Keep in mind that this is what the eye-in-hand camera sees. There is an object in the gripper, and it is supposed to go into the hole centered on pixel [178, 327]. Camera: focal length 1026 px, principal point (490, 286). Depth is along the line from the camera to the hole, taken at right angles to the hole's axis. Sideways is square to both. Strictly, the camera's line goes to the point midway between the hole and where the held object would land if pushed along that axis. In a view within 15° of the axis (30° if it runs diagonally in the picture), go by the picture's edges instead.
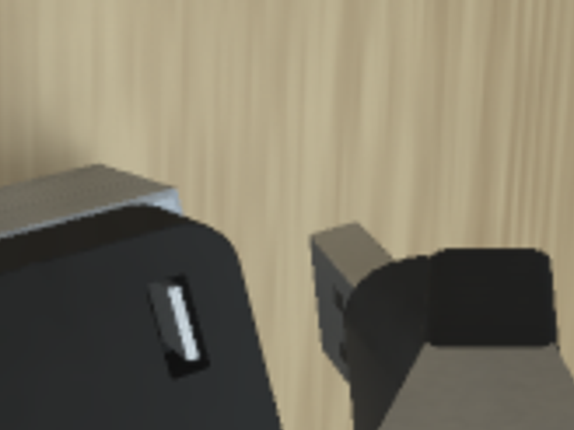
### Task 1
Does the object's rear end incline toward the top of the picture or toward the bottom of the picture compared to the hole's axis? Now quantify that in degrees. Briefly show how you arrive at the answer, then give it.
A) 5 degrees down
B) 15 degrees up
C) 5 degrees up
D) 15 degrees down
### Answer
Leading end at (338, 286)
10 mm back along its center line: (389, 346)
If it were straight, that would be at (392, 308)
The difference has a component of 33.6 px toward the bottom of the picture
At about 12.75 px/mm, that's 33.6 / 12.75 = 2.6 mm
Its rear end leans asin(2.6 / 10) = 15° that way, so its leading end points toward the top of the picture
So: D

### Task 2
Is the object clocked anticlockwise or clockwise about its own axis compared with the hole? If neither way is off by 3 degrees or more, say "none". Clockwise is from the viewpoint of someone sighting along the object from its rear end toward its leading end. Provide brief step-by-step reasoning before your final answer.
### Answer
Across its leading end, its midline runs from (314, 293) to (362, 279)
Matched to the hole, that would run from (314, 293) to (362, 279)
So it's rolled about 0°
So: none

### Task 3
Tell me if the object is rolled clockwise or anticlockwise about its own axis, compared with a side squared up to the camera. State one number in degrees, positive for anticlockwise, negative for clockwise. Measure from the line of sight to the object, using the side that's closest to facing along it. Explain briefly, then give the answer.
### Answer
Across its leading end, its midline runs from (314, 293) to (362, 279)
Square to the camera, that would run from (318, 303) to (359, 269)
So it's rolled about 28° clockwise
So: -28

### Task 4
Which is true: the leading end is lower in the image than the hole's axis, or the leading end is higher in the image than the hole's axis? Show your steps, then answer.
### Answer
Leading end at (338, 286), hole at (178, 327)
Gap along the axis ≈ 44.5 mm
Pushed straight in, it lands at (186, 224)
Its miss has a component of 94.2 px toward the top of the picture
Scale that way ≈ 8.23 px/mm
Offset = 94.2 / 8.23 = 11.4 mm
So: higher

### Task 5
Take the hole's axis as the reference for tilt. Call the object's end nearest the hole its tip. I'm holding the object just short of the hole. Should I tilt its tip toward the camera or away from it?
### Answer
Away from the camera.

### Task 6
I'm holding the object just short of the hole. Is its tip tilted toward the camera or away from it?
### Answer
Toward the camera.

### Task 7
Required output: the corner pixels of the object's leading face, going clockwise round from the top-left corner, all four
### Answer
(307, 233), (357, 219), (367, 334), (320, 350)

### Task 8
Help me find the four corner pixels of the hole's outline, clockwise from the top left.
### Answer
(144, 285), (185, 273), (211, 367), (171, 381)

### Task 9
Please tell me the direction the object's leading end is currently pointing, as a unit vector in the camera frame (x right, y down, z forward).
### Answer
[-0.51, -0.48, 0.72]

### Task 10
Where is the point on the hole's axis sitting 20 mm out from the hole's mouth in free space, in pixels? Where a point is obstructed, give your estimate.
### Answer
(232, 365)

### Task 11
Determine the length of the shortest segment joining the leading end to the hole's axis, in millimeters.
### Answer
12.8
